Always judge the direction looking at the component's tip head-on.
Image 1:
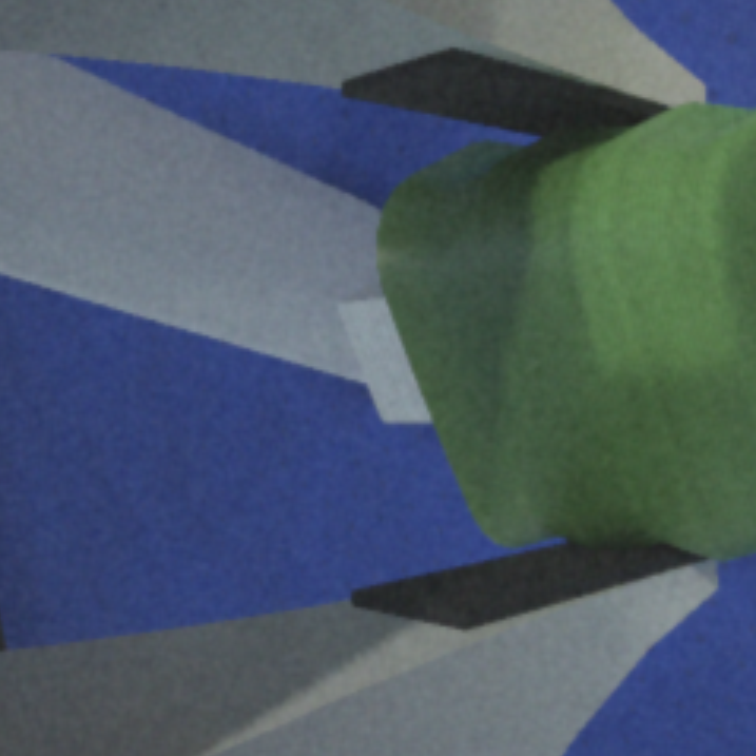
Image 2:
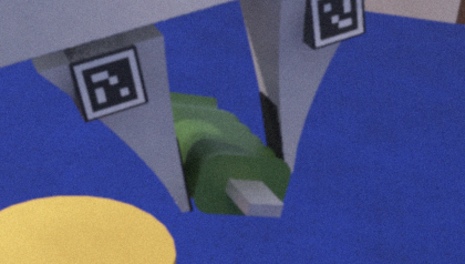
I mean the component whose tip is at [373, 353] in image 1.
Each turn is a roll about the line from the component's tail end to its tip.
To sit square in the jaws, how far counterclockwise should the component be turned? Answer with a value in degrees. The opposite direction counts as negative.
26
